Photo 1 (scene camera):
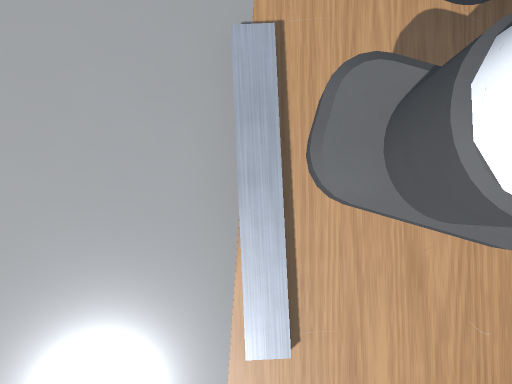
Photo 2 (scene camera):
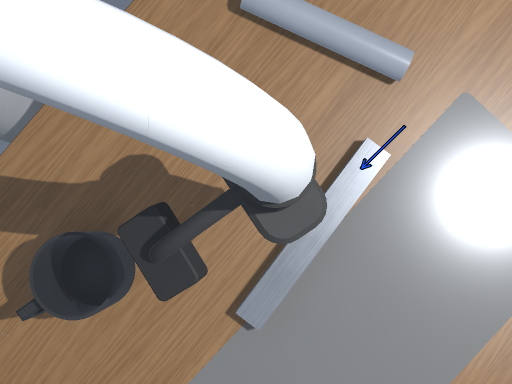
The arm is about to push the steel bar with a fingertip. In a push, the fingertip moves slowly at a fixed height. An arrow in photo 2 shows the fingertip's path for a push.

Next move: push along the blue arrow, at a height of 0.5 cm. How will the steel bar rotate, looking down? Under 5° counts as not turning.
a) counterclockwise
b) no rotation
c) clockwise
b
